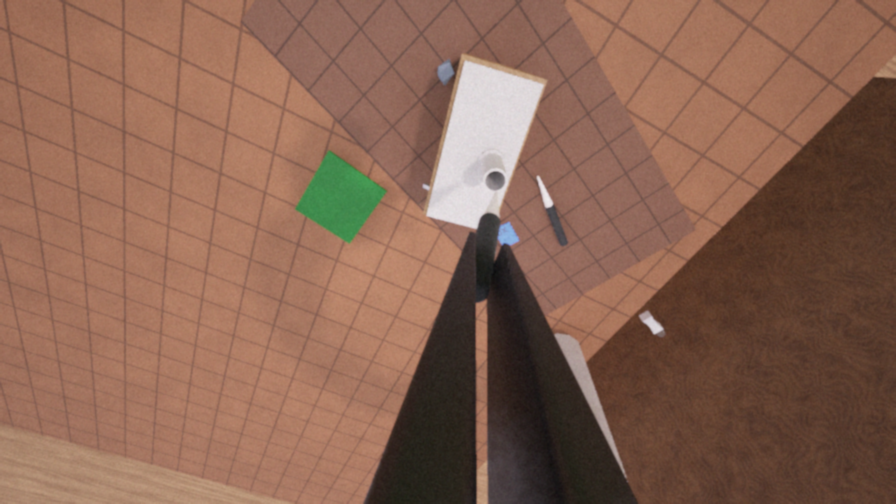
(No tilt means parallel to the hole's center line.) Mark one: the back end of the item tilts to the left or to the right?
left
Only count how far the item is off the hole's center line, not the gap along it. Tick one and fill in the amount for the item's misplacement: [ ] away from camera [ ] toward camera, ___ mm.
Toward camera, 2 mm
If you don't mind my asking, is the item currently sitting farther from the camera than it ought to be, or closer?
closer
